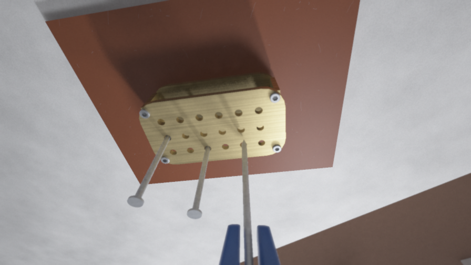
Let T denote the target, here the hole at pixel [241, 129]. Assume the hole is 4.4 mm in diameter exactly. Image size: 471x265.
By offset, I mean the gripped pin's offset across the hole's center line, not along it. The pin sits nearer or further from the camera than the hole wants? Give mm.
Further, 7 mm.
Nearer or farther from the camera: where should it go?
nearer
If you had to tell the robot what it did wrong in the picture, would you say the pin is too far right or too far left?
I'd say it's too far right.
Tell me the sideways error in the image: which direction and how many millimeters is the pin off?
Right, 2 mm
